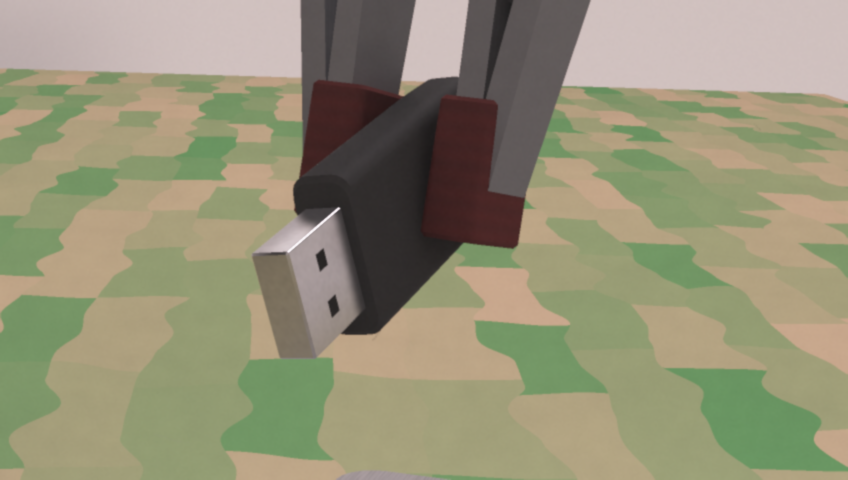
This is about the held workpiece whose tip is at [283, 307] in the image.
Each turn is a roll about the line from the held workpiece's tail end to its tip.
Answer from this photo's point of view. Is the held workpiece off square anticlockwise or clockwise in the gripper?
anticlockwise
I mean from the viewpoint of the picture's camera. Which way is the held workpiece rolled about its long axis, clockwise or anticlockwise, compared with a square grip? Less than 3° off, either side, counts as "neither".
anticlockwise
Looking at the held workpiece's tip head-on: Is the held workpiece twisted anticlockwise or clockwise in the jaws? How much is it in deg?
anticlockwise, 10°
